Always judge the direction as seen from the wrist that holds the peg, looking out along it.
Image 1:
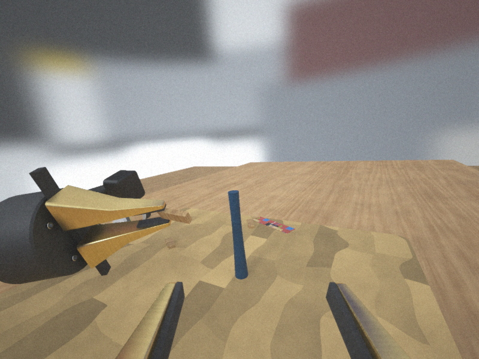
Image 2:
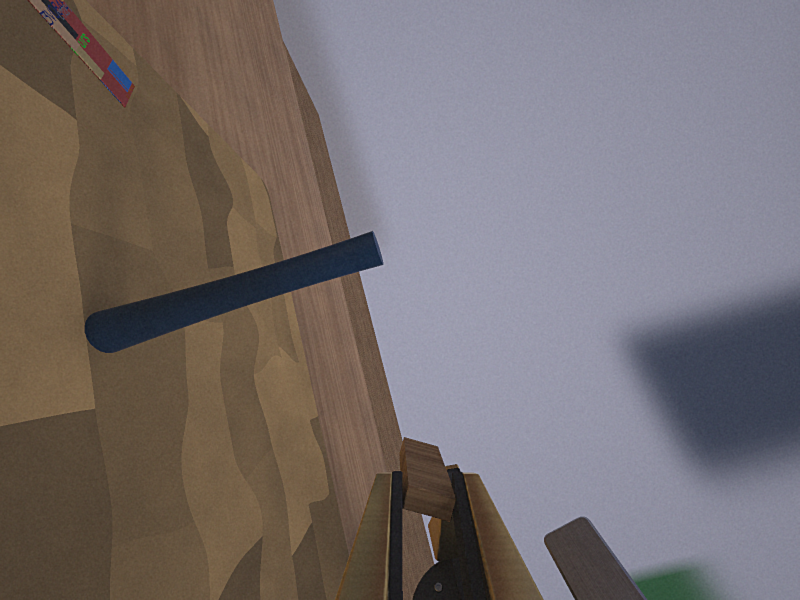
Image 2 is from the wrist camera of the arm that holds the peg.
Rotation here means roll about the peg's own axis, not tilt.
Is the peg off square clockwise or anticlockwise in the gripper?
clockwise

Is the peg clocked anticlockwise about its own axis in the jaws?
no
